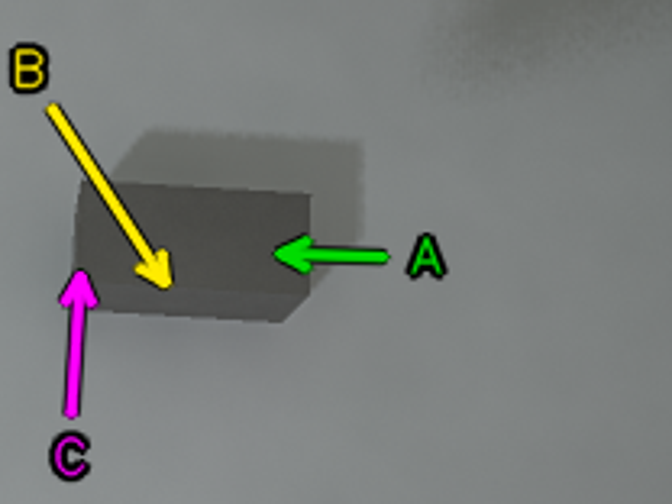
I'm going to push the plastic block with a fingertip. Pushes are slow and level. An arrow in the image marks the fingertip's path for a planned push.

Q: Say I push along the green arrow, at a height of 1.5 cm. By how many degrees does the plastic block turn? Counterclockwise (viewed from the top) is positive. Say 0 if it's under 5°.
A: 0
